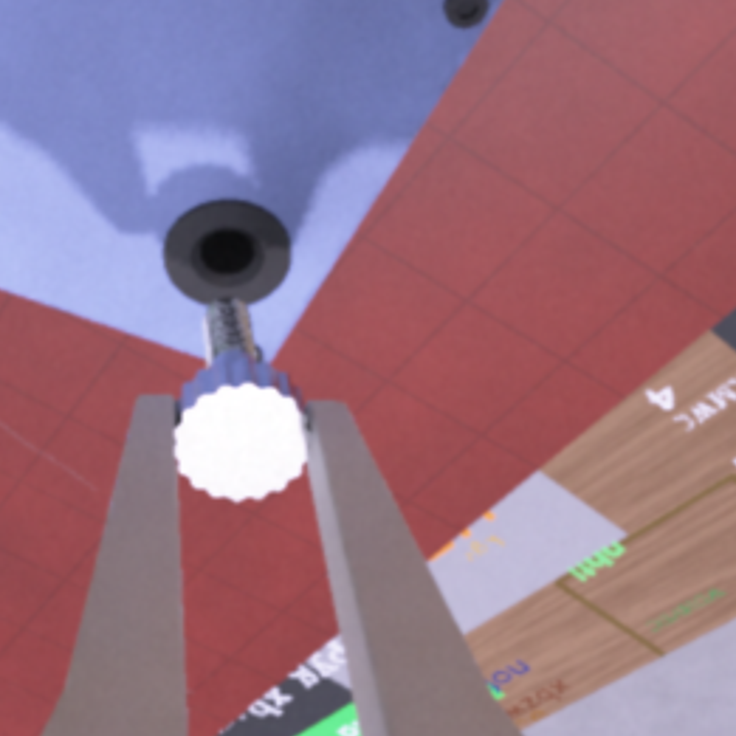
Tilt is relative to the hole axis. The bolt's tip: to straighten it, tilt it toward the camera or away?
Toward, by 10°.
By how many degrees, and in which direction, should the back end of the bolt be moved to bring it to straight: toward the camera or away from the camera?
10°, away from the camera
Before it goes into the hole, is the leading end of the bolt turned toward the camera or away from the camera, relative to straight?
away
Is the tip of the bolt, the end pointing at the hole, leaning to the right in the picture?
No
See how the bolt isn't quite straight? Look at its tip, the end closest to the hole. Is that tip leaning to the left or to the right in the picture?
Left
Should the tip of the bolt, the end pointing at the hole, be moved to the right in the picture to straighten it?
Yes
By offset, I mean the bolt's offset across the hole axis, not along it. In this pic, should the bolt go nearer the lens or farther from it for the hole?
Nearer
